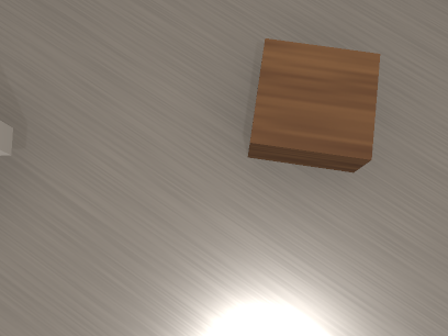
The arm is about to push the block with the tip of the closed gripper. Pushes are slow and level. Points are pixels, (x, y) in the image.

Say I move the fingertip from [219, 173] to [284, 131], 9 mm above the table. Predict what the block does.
It slides along with almost no turn.
